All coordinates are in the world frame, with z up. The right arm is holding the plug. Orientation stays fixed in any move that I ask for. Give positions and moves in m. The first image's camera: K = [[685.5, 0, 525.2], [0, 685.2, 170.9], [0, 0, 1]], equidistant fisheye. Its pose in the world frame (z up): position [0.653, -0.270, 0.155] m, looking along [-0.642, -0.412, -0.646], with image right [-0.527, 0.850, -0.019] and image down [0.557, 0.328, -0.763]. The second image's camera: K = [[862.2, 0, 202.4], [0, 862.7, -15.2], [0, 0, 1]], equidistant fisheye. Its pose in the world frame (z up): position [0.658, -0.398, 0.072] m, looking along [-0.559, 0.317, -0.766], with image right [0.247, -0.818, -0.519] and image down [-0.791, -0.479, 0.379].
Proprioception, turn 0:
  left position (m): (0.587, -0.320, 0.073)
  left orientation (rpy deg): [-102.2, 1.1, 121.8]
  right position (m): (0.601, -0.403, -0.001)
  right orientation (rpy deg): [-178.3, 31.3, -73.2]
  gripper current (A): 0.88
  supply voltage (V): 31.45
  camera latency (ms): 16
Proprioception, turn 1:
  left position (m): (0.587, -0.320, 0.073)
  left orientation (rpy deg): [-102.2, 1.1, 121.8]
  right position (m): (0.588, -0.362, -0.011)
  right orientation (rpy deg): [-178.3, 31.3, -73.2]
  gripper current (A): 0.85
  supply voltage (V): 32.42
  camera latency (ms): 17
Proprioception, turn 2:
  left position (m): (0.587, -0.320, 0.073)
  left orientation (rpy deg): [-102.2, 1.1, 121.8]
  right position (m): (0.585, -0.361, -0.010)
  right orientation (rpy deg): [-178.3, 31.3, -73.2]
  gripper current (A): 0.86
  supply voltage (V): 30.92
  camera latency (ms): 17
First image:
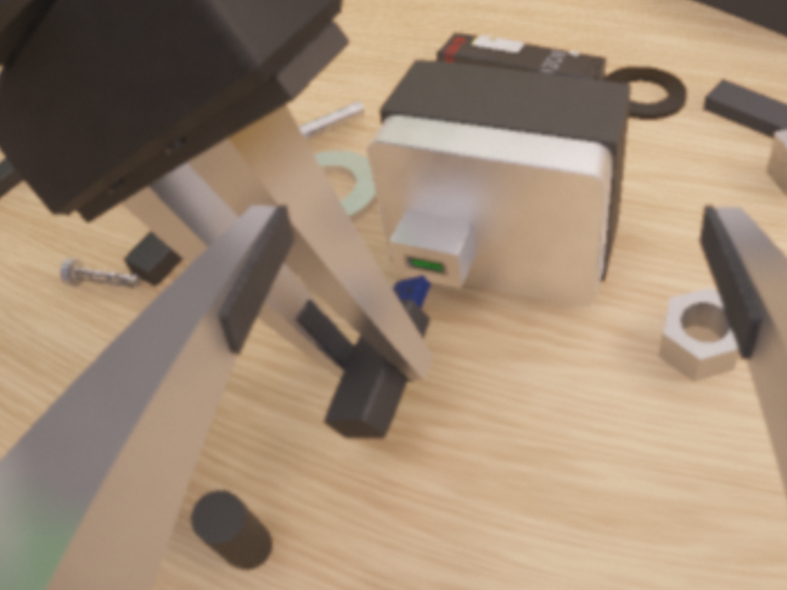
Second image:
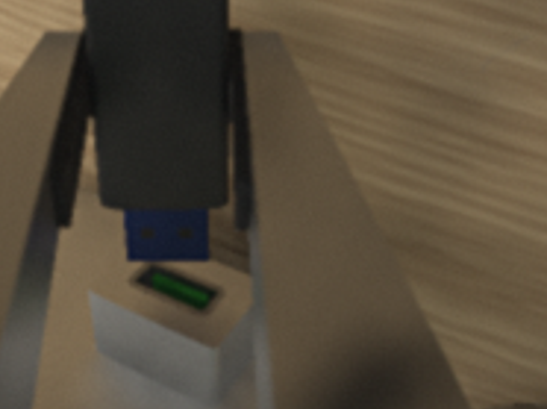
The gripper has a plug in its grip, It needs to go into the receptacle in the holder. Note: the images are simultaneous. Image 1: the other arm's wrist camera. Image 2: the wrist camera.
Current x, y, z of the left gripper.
(0.587, -0.320, 0.073)

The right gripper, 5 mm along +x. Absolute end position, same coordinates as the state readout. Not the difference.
(0.590, -0.361, -0.010)

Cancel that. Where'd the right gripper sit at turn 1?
(0.588, -0.362, -0.011)
